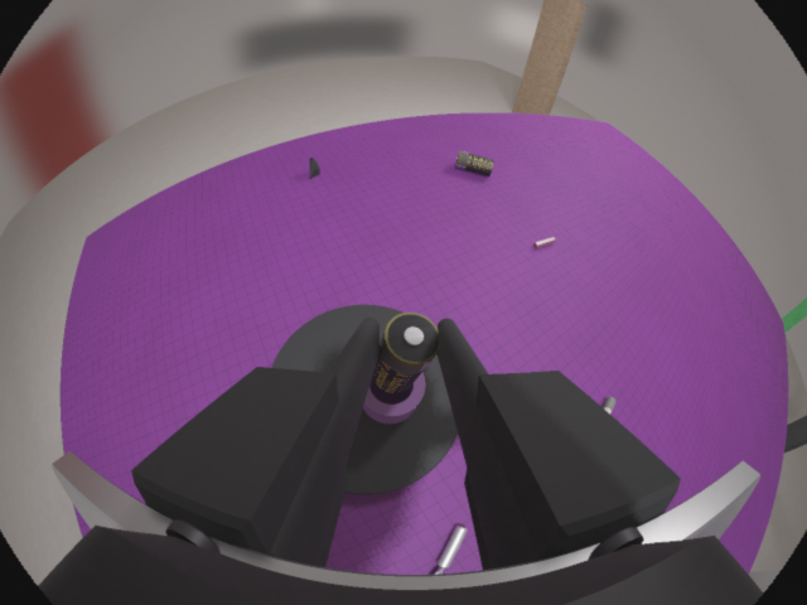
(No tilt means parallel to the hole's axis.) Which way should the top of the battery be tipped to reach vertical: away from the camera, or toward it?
toward
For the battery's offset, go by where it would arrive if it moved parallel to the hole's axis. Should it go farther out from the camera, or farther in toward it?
Farther in toward the camera, 6.0 mm.
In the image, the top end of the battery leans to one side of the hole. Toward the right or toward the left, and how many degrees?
Toward the right, 7°
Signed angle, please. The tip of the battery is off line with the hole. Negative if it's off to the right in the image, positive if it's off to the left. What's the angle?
7°
